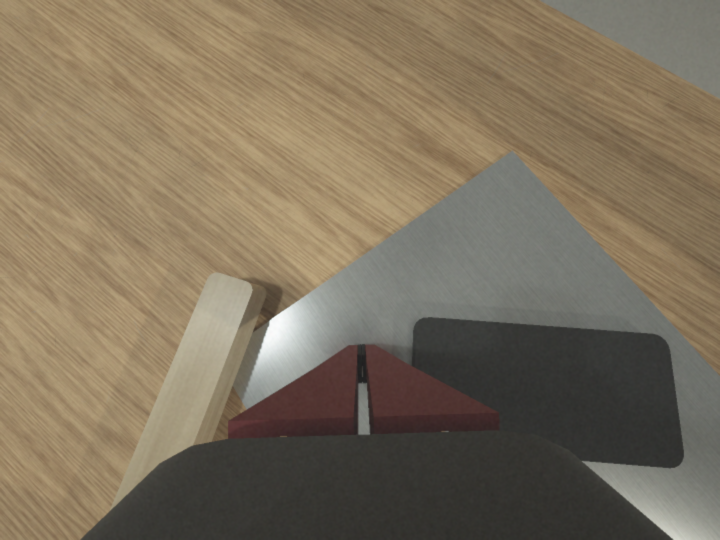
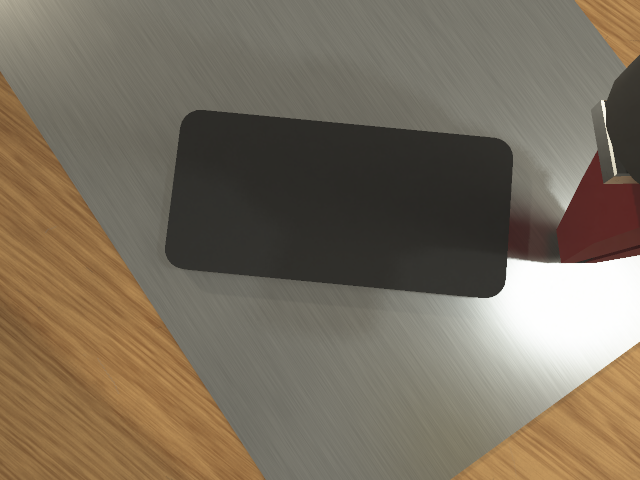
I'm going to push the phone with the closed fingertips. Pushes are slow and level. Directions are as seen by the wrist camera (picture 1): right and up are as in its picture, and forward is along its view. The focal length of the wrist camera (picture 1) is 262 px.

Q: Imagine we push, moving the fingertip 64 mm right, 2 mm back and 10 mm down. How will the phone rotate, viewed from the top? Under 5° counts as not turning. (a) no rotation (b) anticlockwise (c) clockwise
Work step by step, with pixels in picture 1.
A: The push goes from [361, 356] to [465, 374].
In picture 1, it goes mostly right.
The center of mass is at [539, 386].
The push's line passes through the center of mass.
Pushing right, through the center of mass, slides it with almost no turn.
Answer: a
